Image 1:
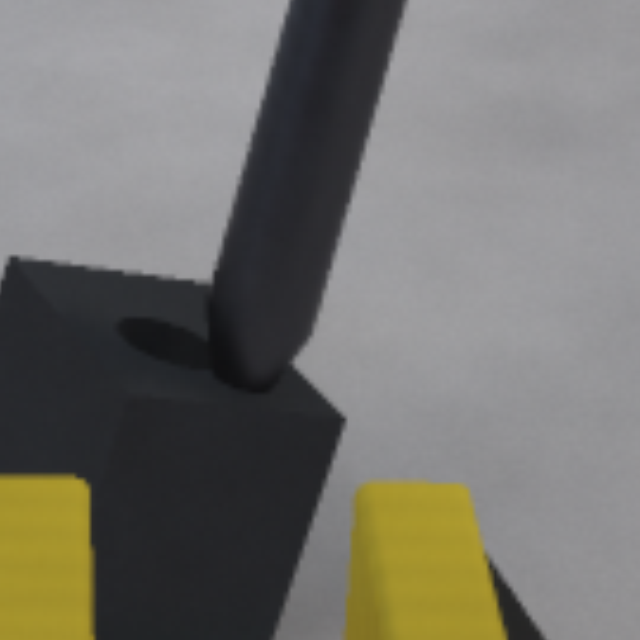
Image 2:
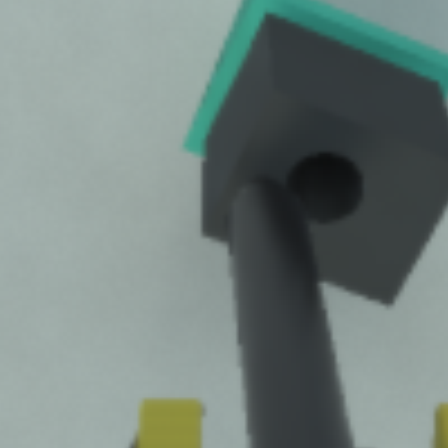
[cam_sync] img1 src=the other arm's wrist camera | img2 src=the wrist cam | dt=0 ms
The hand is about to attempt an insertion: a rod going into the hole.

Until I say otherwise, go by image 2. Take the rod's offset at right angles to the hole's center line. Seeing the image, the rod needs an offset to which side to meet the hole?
The right
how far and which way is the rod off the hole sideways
8.7 mm left
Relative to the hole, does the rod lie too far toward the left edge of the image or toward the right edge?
It lies too far toward the left edge.
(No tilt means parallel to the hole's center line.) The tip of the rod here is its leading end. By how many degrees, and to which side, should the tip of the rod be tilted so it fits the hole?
3° to the right
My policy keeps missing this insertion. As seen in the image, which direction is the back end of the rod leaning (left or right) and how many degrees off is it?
Right, 3 degrees
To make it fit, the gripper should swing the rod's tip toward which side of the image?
Right
